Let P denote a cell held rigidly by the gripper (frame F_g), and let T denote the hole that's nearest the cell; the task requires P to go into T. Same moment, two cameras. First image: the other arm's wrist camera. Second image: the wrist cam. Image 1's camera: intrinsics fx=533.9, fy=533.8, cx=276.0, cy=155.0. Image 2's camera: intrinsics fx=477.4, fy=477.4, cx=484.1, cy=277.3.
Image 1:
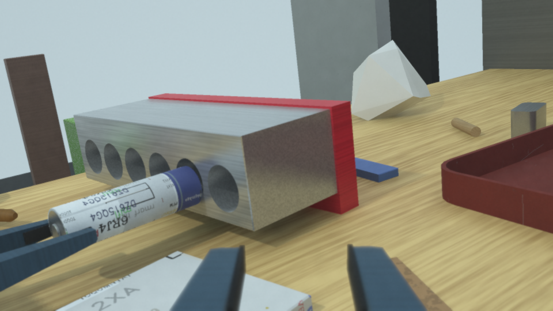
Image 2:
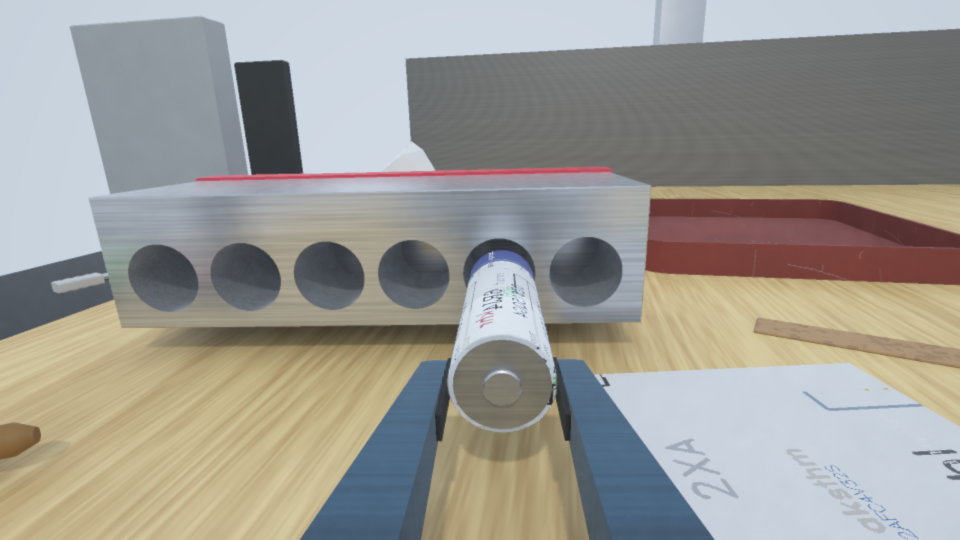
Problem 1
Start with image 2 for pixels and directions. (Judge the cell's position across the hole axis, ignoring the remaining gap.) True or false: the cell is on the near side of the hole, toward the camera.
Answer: False
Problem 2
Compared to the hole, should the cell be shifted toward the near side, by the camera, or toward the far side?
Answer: Toward the near side, 2 mm.
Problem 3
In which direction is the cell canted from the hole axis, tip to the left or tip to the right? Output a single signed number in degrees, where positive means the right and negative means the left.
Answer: 0
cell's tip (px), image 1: (190, 185)
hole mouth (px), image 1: (189, 180)
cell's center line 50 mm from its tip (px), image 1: (100, 216)
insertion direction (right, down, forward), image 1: [0.72, -0.25, 0.65]
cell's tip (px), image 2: (501, 280)
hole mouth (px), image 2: (499, 273)
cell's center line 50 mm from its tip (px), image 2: (501, 342)
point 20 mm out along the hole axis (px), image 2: (499, 292)
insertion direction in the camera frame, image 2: [0.03, -0.28, 0.96]
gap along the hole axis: 0 mm
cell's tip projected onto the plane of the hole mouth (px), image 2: (501, 280)
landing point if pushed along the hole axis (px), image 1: (190, 185)
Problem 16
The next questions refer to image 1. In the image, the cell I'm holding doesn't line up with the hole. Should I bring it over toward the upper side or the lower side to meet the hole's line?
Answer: upper
